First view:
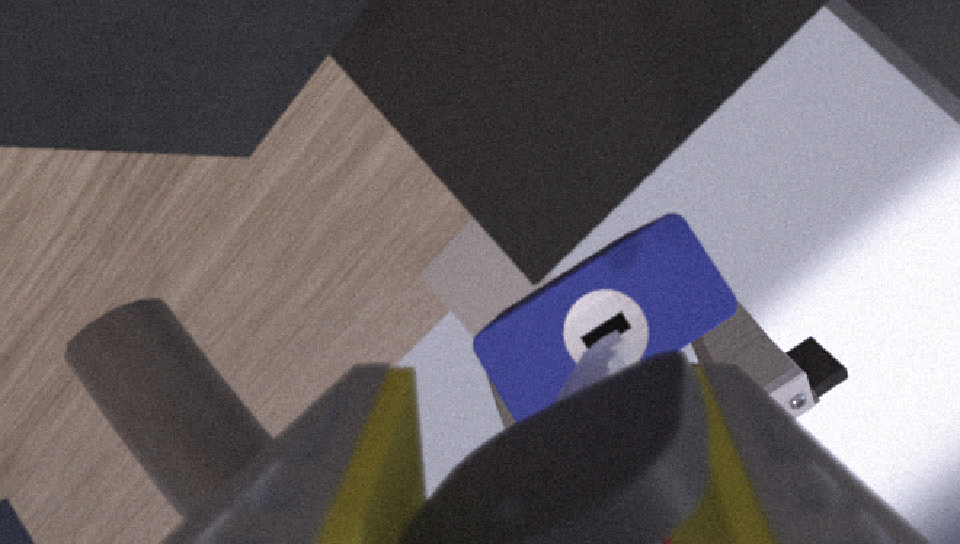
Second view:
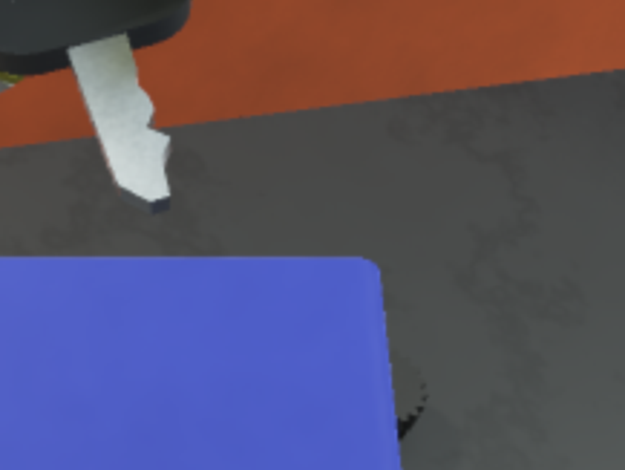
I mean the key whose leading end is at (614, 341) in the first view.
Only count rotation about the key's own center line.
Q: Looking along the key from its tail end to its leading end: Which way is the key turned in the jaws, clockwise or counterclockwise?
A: Counterclockwise
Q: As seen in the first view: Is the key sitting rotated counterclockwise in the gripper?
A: Yes
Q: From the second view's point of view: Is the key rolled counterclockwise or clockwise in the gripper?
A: Clockwise
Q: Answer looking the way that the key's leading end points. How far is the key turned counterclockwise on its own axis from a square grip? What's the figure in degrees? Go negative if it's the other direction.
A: 31
